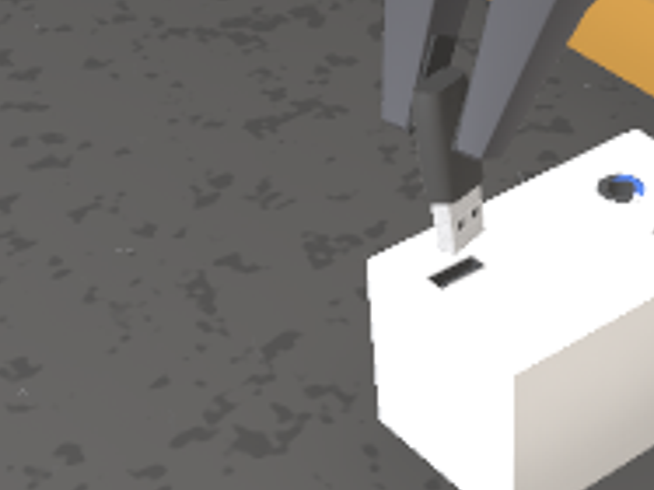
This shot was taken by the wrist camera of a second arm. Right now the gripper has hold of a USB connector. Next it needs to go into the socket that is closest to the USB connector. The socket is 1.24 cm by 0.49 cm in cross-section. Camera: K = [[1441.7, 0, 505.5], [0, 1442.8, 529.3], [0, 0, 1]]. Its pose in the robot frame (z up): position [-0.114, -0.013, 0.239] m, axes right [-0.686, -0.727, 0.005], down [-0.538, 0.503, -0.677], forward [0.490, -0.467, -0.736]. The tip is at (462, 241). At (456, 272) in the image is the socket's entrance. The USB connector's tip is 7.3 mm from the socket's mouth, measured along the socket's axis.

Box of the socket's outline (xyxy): [427, 255, 486, 289]
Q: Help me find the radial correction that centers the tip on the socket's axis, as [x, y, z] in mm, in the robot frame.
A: [0.2, 1.7, 0.0]
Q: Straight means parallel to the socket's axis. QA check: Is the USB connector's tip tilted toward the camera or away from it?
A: The tip is tilted 8° toward the camera.
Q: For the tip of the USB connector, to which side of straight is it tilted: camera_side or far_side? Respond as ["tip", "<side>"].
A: ["tip", "camera_side"]
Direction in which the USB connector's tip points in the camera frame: [0.11, 0.77, 0.63]
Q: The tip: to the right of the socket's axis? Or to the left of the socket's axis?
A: Right
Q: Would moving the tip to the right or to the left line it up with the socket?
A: Left
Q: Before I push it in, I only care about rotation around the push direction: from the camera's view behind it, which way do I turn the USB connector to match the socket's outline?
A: Clockwise
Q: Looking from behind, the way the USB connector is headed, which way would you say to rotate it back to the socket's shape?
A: Clockwise.
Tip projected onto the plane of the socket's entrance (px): (462, 269)
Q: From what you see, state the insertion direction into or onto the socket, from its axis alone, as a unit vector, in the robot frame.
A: [0.00, 0.00, -1.00]
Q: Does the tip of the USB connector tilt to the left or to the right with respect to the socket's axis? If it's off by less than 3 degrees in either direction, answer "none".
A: Right
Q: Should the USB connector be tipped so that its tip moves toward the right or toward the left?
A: Its tip should move toward the left.
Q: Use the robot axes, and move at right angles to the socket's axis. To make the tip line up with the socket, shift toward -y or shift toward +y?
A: +y
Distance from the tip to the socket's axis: 1.7 mm
